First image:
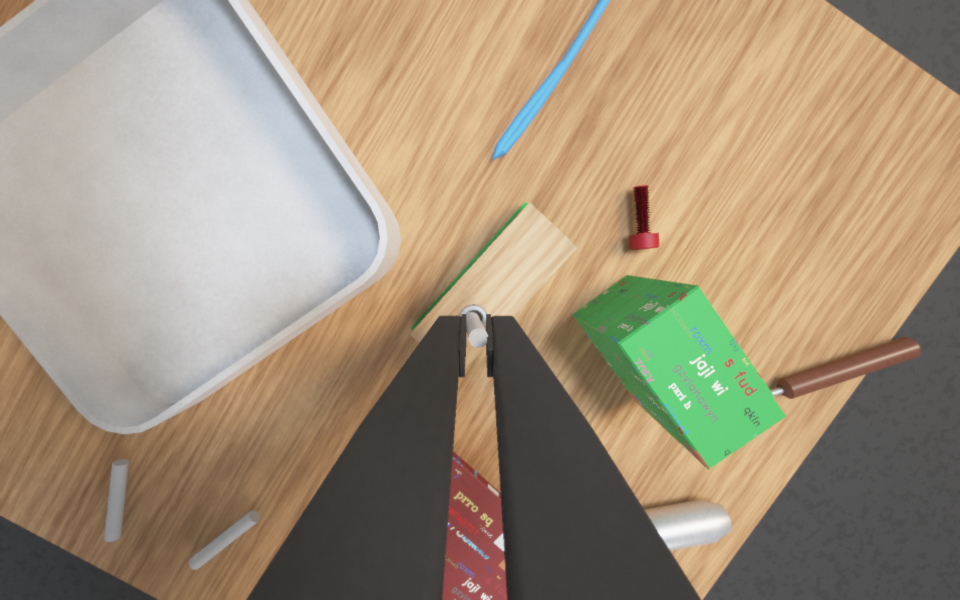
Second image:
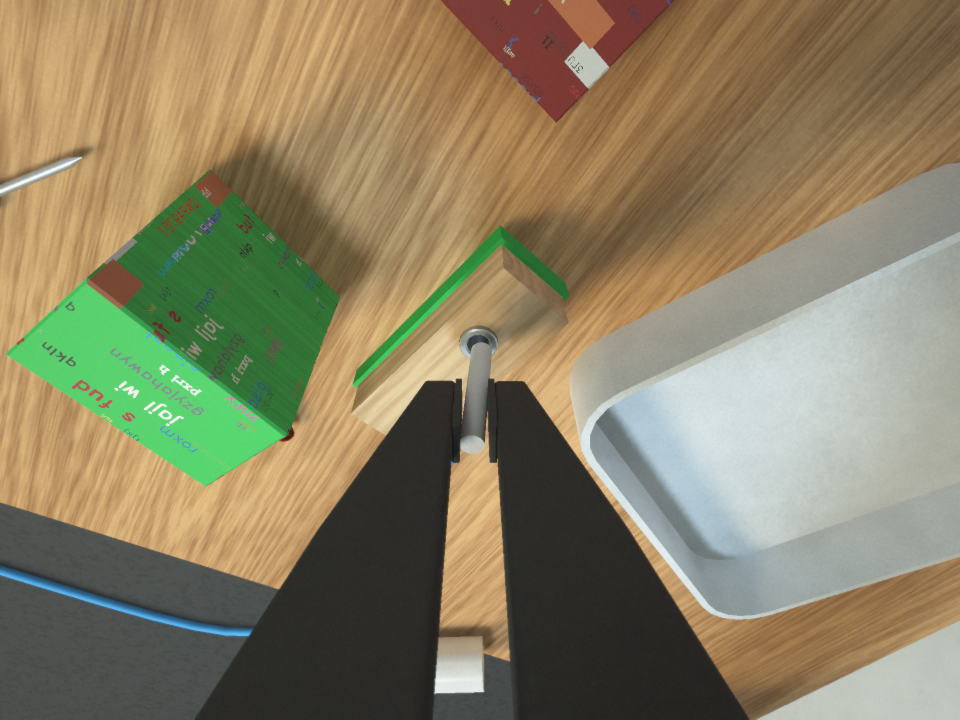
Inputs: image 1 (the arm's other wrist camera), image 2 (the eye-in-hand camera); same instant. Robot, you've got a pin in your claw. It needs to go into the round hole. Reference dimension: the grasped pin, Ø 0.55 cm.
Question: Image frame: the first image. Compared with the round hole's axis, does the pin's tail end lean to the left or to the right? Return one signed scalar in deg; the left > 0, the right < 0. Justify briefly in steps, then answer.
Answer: Tip at [471, 319]
30 mm back along its center line: [477, 335]
If it were straight, that would be at [470, 335]
The difference has a component of 7.1 px to the right
At about 3.48 px/mm, that's 7.1 / 3.48 = 2.0 mm
Its tail end leans asin(2.0 / 30) = 4° that way, so its tip points to the left
=> -4
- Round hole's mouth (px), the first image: [473, 319]
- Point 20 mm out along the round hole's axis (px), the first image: [473, 328]
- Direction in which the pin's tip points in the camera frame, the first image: [-0.08, -0.10, 0.99]
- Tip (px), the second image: [481, 351]
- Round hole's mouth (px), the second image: [478, 345]
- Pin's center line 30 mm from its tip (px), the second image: [473, 430]
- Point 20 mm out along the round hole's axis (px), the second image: [478, 394]
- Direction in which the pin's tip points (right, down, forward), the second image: [0.06, -0.59, 0.80]
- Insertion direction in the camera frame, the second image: [0.00, -0.59, 0.81]
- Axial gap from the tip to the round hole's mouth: 2.2 mm
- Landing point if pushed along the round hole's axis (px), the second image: [481, 346]
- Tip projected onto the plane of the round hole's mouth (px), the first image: [471, 318]
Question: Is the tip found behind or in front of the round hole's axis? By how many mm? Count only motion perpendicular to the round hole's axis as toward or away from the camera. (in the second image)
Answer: Behind, 0.1 mm
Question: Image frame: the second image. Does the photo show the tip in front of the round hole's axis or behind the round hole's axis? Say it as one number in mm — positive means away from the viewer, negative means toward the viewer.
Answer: +0.1
